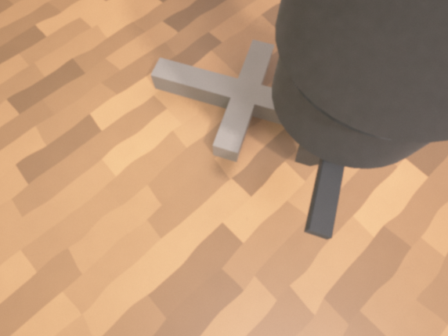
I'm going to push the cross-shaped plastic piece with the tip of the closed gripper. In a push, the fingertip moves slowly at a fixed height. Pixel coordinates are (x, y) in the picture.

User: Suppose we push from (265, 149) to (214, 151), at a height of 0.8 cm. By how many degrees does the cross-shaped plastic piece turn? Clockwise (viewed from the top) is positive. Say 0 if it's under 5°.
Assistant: 18
